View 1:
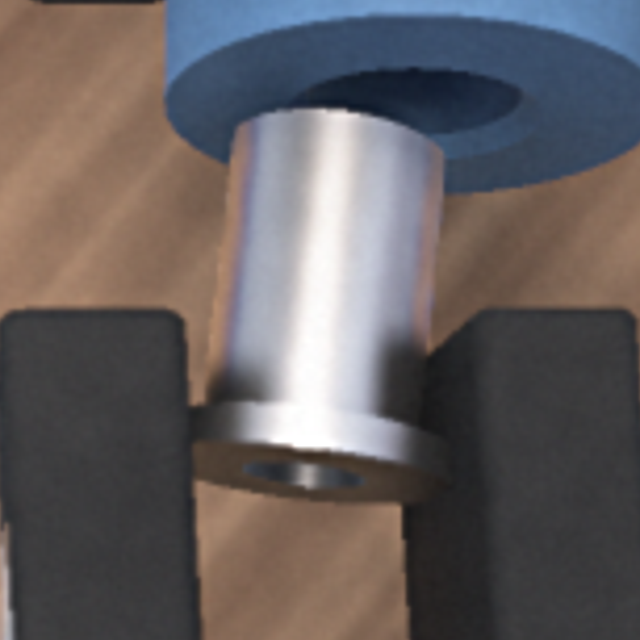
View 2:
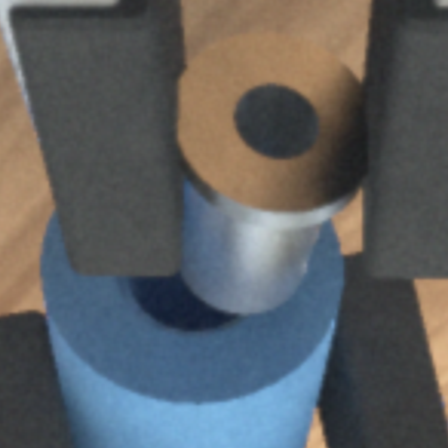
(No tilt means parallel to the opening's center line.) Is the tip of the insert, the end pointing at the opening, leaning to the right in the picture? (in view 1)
Yes

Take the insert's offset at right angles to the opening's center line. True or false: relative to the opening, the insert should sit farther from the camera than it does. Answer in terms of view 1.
True

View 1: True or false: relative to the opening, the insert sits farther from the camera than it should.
False

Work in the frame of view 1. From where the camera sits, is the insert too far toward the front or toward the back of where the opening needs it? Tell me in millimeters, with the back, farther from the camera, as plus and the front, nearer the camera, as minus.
-1.2 mm

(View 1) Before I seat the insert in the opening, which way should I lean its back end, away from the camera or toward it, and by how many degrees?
Away from the camera, by 2 degrees.

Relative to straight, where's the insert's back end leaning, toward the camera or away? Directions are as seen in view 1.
It's leaning toward the camera.

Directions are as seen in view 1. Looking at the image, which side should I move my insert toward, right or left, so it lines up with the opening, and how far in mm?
Right, 4.1 mm

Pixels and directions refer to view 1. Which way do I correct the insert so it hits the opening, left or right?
right
